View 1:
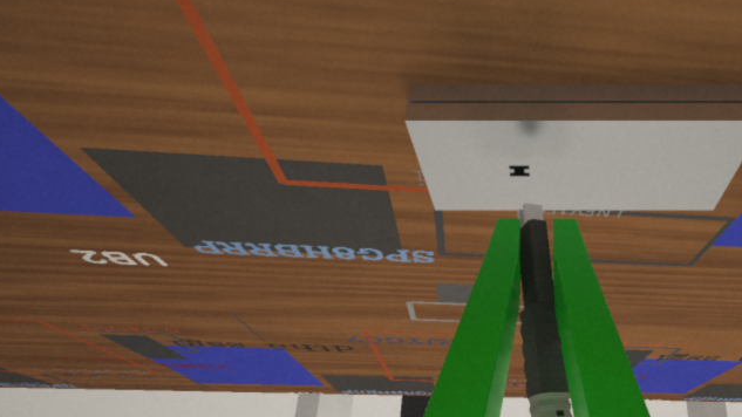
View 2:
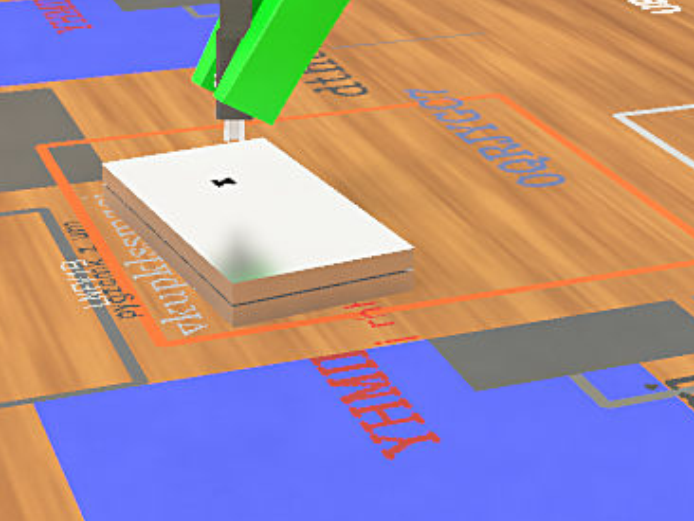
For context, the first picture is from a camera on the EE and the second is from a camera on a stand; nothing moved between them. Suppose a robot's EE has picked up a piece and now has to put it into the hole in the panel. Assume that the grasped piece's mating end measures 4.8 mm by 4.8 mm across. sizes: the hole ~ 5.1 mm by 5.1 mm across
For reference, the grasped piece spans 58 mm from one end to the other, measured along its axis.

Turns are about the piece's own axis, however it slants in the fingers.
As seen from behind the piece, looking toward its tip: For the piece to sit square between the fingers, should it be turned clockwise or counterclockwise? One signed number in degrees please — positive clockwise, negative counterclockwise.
-25
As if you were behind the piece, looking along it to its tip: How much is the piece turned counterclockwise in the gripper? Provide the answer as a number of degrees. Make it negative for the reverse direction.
-25
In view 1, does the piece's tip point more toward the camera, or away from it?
Away
